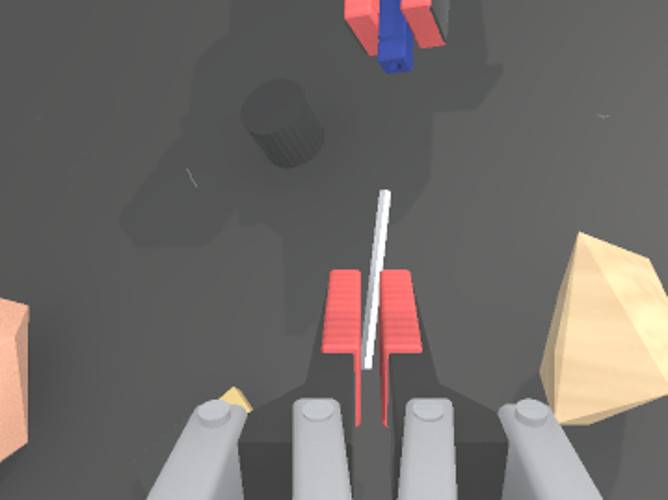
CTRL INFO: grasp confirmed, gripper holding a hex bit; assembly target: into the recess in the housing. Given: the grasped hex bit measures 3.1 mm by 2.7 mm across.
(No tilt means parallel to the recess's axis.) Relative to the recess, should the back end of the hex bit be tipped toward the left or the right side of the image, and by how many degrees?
Toward the right side, 4 degrees

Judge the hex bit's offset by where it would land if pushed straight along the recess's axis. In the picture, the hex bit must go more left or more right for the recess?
More right

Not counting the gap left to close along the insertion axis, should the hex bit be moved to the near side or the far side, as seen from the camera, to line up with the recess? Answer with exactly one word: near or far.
near

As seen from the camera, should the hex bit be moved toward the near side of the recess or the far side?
near

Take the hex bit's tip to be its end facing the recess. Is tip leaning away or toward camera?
away

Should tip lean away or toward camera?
toward

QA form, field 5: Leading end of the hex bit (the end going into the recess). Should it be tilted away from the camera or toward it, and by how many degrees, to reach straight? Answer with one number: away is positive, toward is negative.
-8°
